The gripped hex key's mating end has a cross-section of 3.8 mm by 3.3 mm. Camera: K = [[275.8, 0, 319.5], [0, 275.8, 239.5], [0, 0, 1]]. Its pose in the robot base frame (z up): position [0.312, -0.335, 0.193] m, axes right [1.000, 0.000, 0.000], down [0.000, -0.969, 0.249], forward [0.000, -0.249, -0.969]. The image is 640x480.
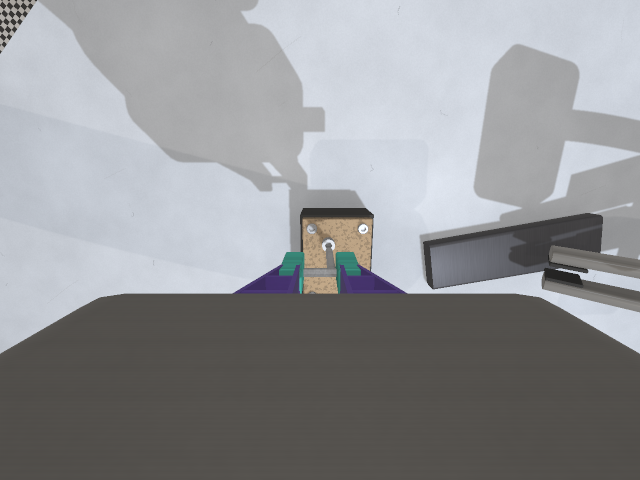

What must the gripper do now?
It's lined up and straight, so slide it straight in.
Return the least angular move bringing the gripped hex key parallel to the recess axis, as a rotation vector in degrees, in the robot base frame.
[0, 0, 0]
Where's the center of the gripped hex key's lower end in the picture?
x=329, y=250
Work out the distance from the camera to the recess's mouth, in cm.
15.9 cm
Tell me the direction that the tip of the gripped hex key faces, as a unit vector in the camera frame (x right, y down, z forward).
[0.00, -0.25, 0.97]
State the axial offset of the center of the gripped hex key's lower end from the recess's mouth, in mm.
8.5 mm
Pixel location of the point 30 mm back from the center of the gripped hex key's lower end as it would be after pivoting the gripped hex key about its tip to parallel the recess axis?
x=331, y=269
